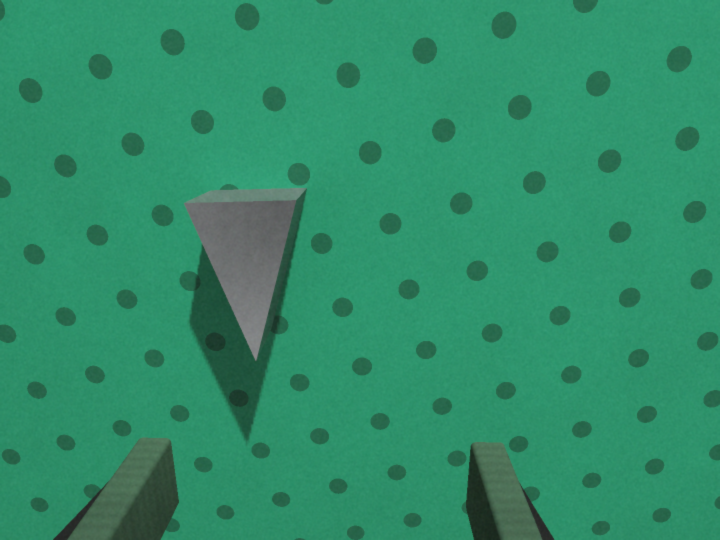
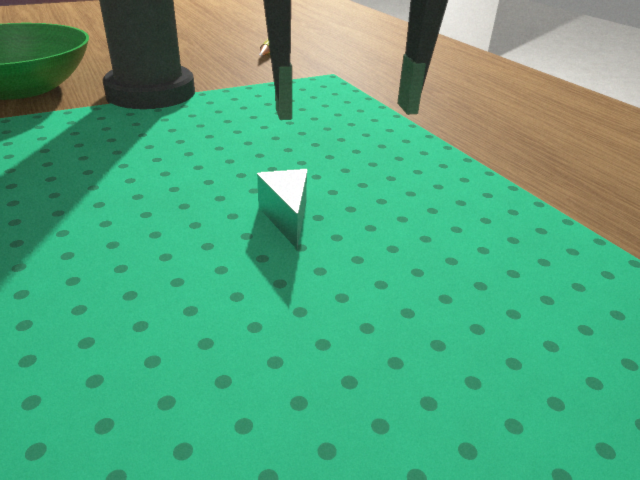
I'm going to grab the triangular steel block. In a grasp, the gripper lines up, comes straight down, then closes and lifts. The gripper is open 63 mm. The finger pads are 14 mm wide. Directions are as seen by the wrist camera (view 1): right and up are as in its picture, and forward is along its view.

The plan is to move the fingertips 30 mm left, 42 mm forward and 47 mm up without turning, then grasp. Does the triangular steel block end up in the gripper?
No

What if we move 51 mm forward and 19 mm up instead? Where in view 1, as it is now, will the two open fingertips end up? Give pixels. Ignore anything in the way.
[235, 347] and [432, 349]
